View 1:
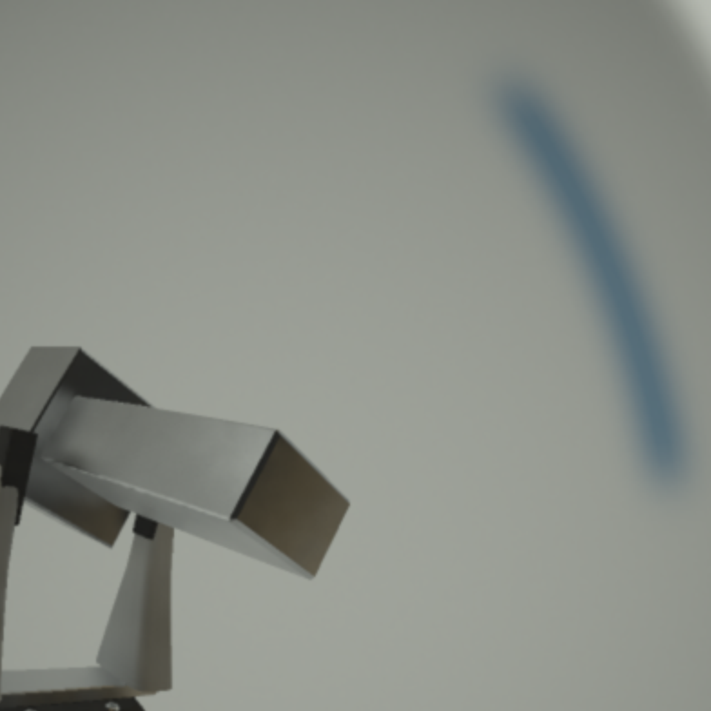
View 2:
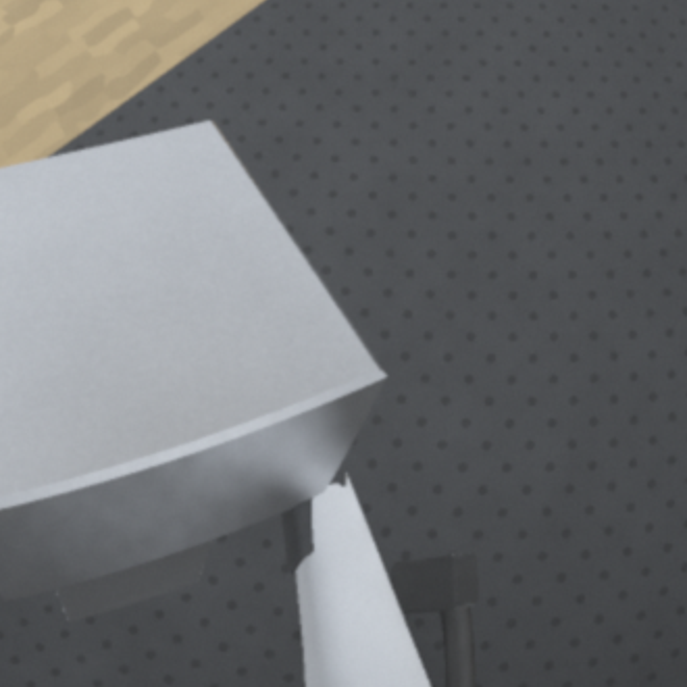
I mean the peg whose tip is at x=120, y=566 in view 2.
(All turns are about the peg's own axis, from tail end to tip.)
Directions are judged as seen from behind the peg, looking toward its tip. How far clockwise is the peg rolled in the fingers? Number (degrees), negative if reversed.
-19

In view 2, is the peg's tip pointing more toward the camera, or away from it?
Away

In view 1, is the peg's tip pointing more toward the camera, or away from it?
Toward

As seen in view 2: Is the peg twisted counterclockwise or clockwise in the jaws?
Counterclockwise

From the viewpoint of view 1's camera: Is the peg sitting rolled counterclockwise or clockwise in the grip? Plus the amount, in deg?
Clockwise, 19°

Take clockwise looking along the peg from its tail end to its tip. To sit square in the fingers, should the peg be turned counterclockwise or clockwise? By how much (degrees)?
Clockwise, 19°
